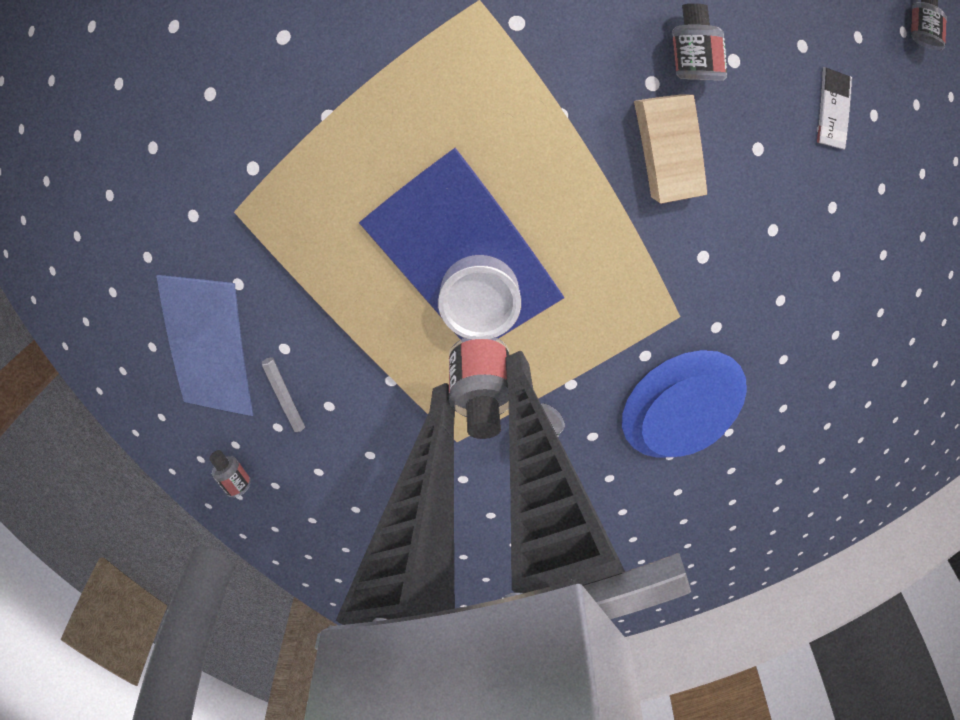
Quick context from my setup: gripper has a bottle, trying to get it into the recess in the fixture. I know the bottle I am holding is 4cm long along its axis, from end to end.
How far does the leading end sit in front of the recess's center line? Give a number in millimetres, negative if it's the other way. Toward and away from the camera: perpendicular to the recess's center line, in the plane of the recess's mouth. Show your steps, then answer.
Leading end at [478, 351], recess at [479, 304]
Gap along the axis ≈ 41.8 mm
Pushed straight in, it lands at [478, 308]
Its miss has a component of 3.7 px away from the viewer
Scale that way ≈ 1.72 px/mm
Offset = 3.7 / 1.72 = 2.2 mm
Answer: -2.2
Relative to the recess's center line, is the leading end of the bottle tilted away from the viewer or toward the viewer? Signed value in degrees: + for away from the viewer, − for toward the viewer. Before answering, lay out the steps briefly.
If it were straight, the bottle would be seen about 32° from end-on
It's seen about 51° from end-on
Its rear end leans 51 - 32 = 19° away from the viewer, so its leading end points toward the viewer
Answer: -19
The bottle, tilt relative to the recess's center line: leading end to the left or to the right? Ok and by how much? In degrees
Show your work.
Leading end at [478, 351]
30 mm back along its center line: [482, 409]
If it were straight, that would be at [478, 393]
The difference has a component of 4.2 px to the right
At about 2.56 px/mm, that's 4.2 / 2.56 = 1.6 mm
Its rear end leans asin(1.6 / 30) = 3° that way, so its leading end points to the left
Answer: left, 3°
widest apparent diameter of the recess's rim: 67 px
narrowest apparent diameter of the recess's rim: 60 px
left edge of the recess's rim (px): [446, 304]
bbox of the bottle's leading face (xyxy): [453, 334, 503, 367]
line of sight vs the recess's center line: 26°
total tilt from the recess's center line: 18°
